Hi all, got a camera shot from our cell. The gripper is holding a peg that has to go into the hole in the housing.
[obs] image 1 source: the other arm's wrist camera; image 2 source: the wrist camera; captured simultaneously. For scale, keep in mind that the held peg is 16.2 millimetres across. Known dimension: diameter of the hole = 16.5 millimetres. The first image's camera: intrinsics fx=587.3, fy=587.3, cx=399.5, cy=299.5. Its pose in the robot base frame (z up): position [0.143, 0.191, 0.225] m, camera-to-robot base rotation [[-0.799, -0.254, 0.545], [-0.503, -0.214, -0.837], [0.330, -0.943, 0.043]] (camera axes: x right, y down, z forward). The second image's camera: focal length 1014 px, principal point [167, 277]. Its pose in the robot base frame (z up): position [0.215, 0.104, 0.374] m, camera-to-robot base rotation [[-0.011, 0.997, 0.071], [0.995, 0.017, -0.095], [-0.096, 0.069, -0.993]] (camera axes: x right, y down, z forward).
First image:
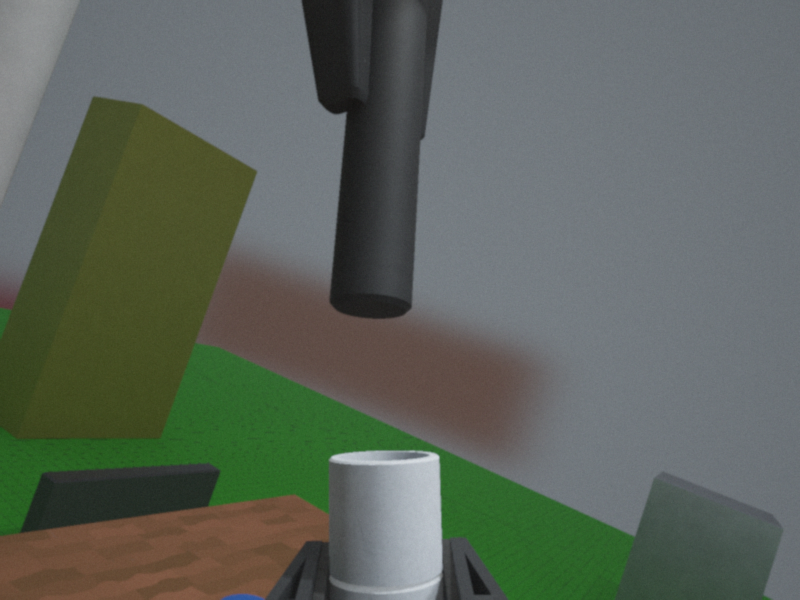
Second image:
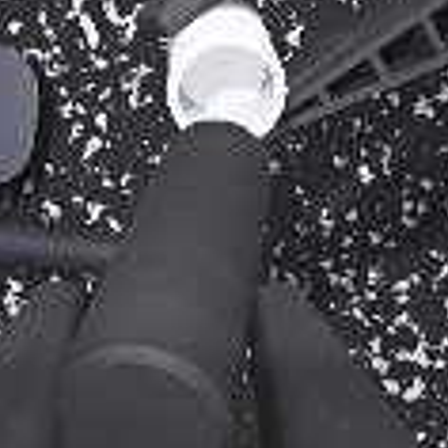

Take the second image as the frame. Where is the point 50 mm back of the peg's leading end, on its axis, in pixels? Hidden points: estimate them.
[168, 328]
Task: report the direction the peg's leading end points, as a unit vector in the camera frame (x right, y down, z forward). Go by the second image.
[0.14, -0.41, 0.90]
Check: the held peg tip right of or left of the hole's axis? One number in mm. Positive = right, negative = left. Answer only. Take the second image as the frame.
-3.5
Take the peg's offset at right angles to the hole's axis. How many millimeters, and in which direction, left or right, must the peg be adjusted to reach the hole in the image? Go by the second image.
3.5 mm, right
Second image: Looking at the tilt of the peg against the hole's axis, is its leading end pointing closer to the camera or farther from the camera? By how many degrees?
farther, 2 degrees
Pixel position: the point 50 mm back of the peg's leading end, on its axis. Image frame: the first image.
[385, 88]
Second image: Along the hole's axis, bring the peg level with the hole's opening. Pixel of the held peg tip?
[210, 118]
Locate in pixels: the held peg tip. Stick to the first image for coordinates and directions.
[370, 310]
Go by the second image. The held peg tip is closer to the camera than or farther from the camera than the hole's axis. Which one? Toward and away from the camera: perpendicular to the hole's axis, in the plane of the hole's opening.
farther
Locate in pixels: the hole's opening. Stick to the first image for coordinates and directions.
[384, 455]
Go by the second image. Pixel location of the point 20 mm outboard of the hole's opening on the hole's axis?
[233, 126]
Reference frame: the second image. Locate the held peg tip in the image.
[216, 171]
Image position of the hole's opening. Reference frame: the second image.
[226, 92]
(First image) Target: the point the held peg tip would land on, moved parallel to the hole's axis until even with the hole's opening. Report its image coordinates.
[372, 453]
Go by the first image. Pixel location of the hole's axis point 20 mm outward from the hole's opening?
[382, 345]
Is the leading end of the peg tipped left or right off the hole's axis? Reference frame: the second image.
right
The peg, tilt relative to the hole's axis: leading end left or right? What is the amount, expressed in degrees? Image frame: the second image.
right, 8 degrees
